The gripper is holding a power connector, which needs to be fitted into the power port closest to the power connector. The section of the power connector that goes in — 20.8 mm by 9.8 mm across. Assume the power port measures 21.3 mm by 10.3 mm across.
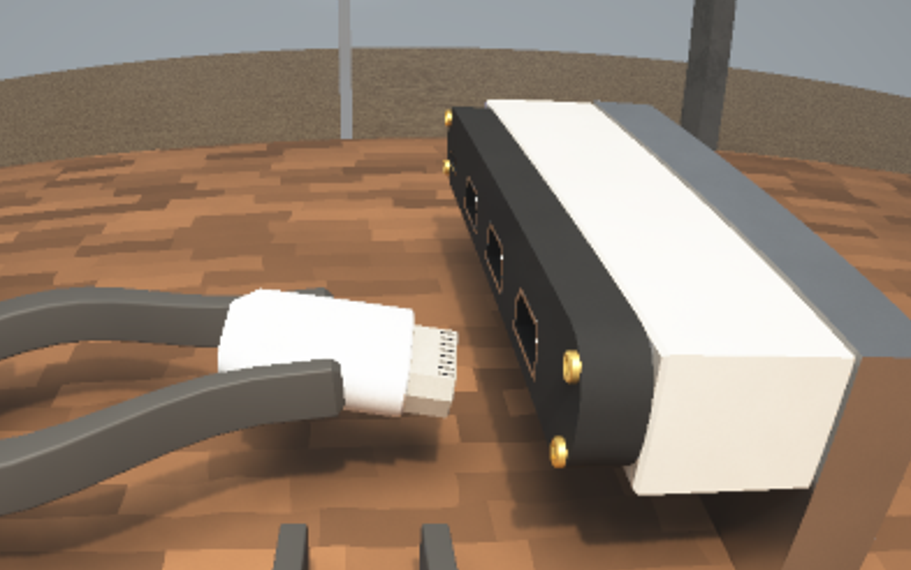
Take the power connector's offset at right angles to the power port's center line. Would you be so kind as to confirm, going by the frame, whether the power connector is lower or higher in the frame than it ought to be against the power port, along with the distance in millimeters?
Lower, 8.8 mm

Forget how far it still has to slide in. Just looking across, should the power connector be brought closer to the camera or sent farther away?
closer

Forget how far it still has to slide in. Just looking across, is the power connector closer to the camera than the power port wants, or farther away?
farther away

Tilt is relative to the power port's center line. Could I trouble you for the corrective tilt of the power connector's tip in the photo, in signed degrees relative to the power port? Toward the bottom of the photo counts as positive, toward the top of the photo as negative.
-10°
